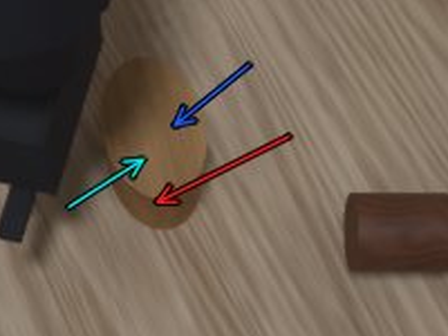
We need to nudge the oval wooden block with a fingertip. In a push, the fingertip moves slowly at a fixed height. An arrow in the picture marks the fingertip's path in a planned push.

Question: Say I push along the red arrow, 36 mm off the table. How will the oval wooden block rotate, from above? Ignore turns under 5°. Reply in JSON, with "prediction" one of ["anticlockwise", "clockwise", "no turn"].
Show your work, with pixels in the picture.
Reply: The push goes from (289, 136) to (157, 202).
In the picture, it goes mostly left.
The center of mass is at (153, 144). Projected to the push's height, it's at (153, 133).
The push's line passes below the center of mass.
Pushing left, below the center of mass, turns it clockwise.
Answer: {"prediction": "clockwise"}
